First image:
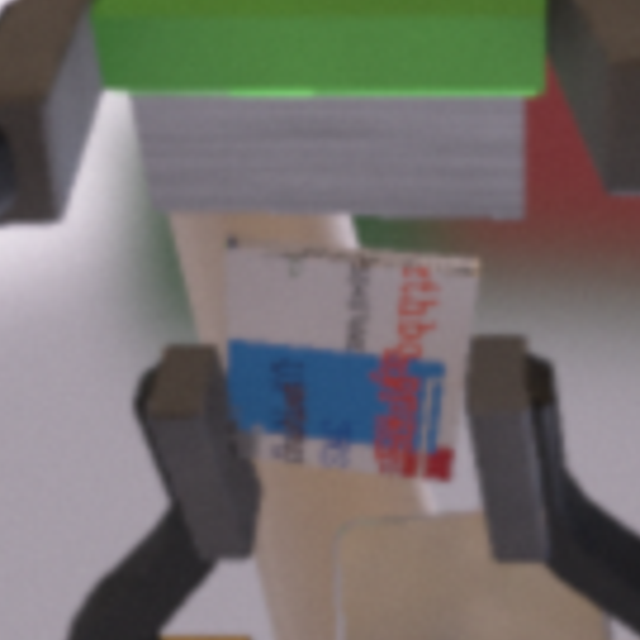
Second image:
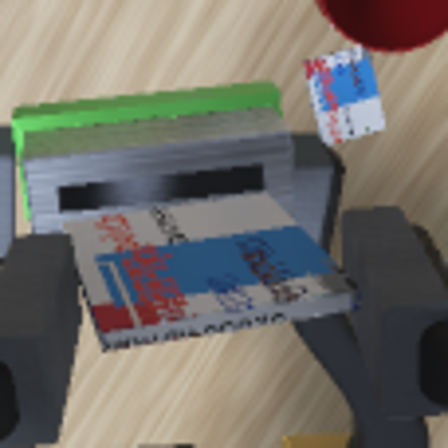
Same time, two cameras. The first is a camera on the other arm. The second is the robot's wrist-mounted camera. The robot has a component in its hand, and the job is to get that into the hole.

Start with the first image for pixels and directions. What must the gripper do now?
Swing the component's back end 6.0 degrees right, pivoting on its leading end. Then push it straight in.
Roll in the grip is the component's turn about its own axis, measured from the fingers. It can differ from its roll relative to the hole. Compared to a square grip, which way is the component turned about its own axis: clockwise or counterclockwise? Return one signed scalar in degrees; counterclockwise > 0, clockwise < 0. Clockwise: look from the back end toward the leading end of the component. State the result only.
0.0
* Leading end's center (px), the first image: (351, 254)
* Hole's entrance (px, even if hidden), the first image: (340, 176)
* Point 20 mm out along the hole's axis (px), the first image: (355, 327)
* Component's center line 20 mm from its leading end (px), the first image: (344, 390)
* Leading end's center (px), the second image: (166, 215)
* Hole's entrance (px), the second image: (162, 188)
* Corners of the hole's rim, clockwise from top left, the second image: (56, 186), (263, 164), (264, 190), (60, 213)
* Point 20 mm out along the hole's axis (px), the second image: (177, 242)
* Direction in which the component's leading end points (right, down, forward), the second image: [-0.23, -0.36, 0.90]
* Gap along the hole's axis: 9.4 mm
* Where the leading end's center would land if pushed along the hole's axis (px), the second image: (159, 191)
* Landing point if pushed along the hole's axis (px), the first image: (343, 179)
